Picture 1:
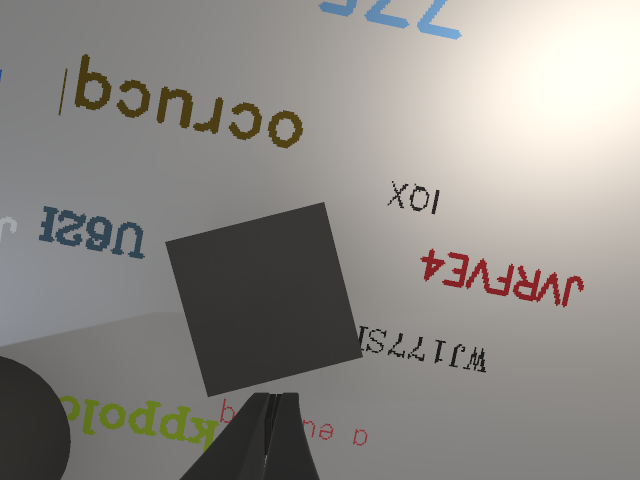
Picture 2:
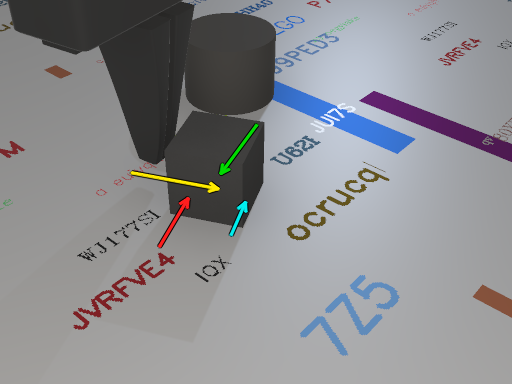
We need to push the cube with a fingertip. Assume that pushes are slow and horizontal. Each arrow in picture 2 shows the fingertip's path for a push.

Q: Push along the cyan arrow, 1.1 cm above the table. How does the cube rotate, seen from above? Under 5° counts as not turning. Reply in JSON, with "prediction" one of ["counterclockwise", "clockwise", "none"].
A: {"prediction": "counterclockwise"}
